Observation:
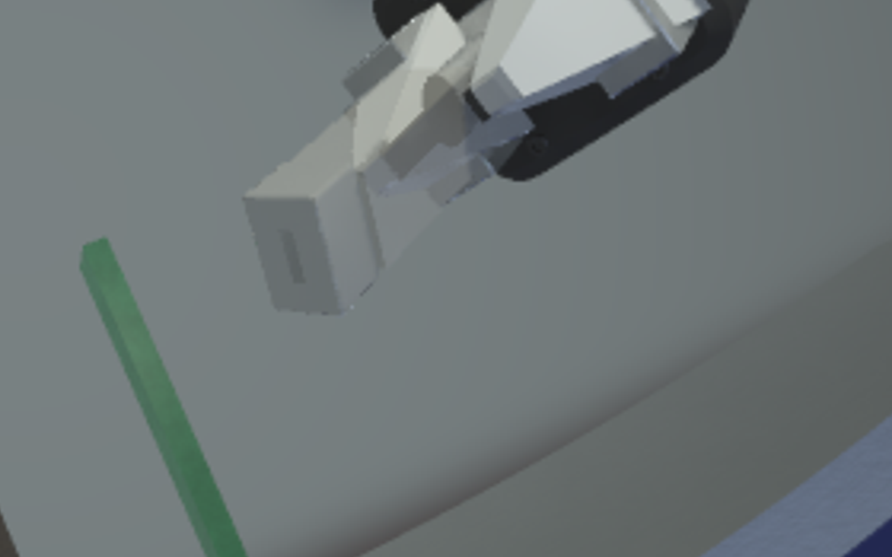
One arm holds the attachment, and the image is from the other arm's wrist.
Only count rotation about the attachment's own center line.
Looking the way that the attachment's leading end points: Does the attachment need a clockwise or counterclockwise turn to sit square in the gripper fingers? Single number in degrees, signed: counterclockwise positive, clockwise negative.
-29
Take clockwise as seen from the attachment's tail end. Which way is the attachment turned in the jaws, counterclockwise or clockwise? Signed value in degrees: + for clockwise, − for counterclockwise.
-29
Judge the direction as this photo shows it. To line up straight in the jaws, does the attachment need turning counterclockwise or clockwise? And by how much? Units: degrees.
Counterclockwise, 29 deg
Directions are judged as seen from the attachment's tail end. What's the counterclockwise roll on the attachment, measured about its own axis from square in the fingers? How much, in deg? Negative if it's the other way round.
29
